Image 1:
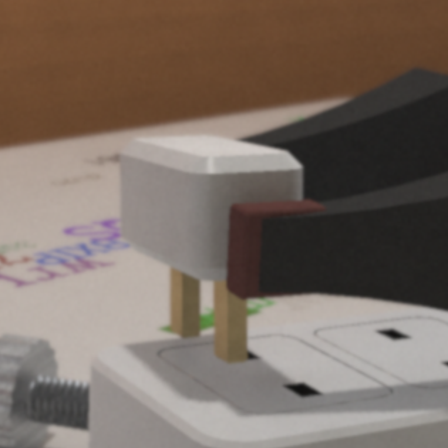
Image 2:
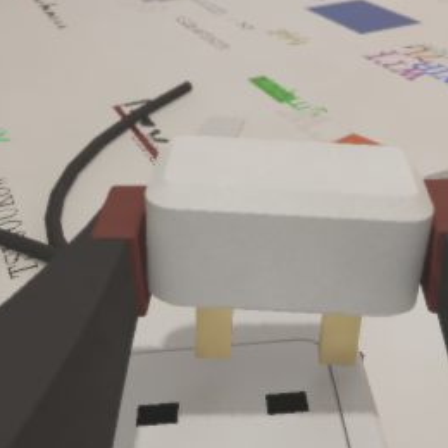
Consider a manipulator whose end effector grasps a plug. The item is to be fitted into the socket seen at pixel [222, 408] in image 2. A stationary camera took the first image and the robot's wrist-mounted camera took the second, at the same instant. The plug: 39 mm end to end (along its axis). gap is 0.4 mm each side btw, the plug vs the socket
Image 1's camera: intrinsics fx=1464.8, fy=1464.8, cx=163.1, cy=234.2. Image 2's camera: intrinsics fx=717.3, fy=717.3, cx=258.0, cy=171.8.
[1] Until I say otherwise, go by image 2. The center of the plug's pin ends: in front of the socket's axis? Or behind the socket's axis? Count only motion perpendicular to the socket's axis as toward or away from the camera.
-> behind
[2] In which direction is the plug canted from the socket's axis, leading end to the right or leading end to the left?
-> left
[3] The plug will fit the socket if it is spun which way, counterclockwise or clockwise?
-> counterclockwise
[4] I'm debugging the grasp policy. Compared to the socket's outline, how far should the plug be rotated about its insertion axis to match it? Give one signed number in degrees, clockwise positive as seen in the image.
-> -5.9°
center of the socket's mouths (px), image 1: (271, 371)
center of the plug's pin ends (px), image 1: (207, 346)
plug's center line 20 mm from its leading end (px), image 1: (206, 243)
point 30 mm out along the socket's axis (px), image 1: (279, 216)
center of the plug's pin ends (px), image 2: (274, 356)
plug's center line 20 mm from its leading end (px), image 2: (282, 263)
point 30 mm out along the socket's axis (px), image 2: (211, 263)
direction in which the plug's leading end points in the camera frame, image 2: [-0.05, 0.89, 0.46]
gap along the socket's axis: 2.9 mm
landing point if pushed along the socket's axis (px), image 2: (275, 368)
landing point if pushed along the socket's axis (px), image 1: (206, 361)
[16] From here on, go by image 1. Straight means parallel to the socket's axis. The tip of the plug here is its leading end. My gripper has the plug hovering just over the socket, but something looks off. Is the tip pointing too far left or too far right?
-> Too far right.
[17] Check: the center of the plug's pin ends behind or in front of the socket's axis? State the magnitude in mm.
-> behind, 4.0 mm
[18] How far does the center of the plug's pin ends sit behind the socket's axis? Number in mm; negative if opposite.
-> +4.0
